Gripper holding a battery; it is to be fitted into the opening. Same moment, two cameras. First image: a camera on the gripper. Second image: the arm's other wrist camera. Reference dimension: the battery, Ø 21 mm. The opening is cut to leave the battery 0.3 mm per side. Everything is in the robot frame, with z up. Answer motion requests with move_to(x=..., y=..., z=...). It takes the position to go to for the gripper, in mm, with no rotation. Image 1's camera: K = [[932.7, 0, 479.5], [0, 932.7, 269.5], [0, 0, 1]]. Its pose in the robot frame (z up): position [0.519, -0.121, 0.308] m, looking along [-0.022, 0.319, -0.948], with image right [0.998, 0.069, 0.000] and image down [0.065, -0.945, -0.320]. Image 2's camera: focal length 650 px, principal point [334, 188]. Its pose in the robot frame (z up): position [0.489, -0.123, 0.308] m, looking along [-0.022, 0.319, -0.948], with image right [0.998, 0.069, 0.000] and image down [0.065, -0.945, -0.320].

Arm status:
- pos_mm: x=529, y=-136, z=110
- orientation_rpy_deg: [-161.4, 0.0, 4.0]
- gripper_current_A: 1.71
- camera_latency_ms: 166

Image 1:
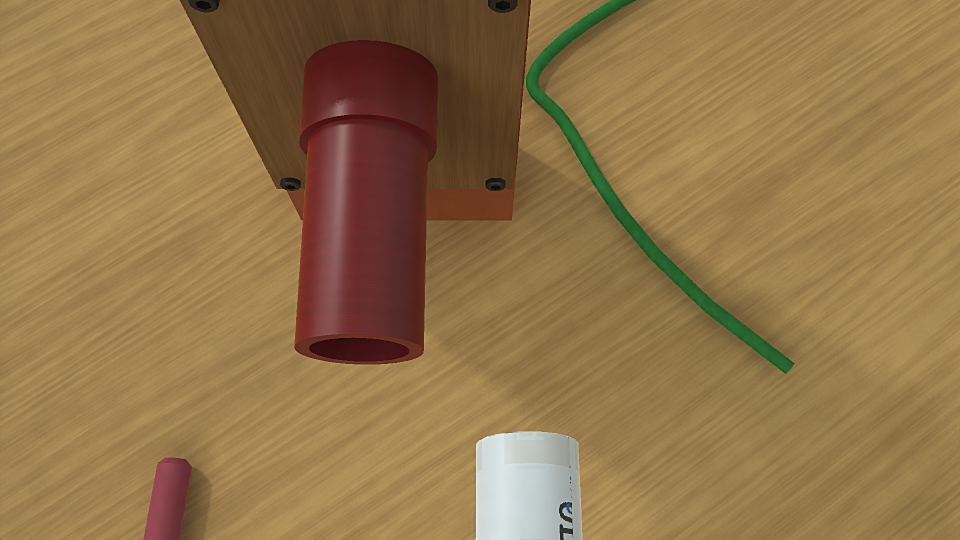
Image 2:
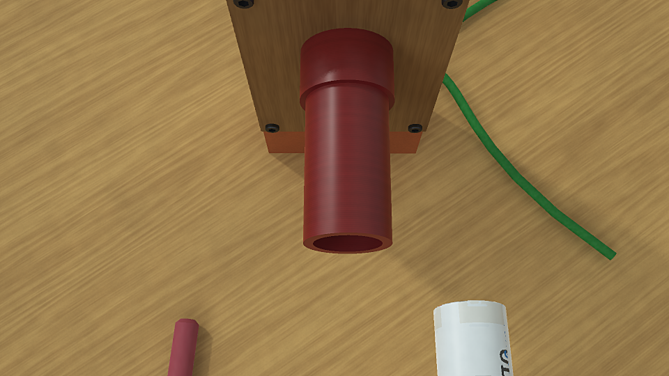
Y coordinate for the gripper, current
-136
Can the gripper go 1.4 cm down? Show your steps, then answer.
Now at x=529, y=-136, z=110
Move by x=0, y=0, z=-14
x: 529 + 0 = 529
y: -136 + 0 = -136
z: 110 - 14 = 96
So: move_to(x=529, y=-136, z=96)
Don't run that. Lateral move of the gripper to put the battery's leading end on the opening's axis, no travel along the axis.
move_to(x=493, y=-138, z=107)
